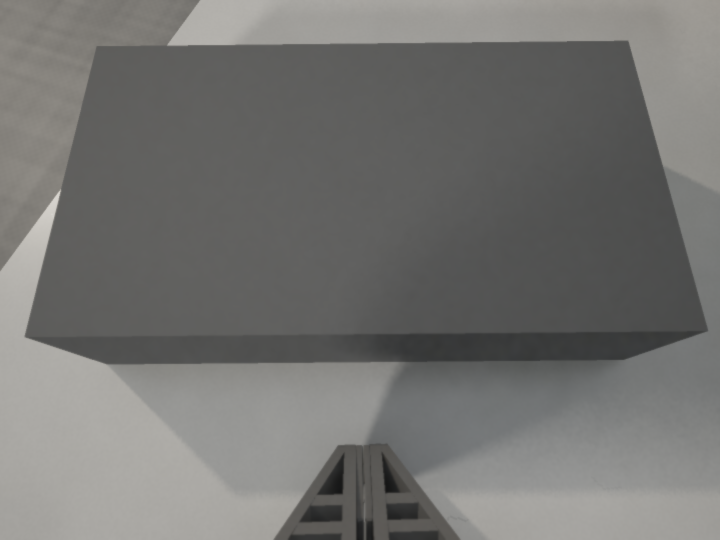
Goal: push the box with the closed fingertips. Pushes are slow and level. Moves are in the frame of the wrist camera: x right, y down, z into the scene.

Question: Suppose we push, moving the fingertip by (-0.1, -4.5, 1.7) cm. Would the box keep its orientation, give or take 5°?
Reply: Yes

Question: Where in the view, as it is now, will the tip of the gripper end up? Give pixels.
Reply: (360, 255)

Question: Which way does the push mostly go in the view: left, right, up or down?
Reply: up

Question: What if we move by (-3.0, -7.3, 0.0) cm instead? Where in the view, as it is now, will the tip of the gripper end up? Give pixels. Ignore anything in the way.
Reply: (216, 114)
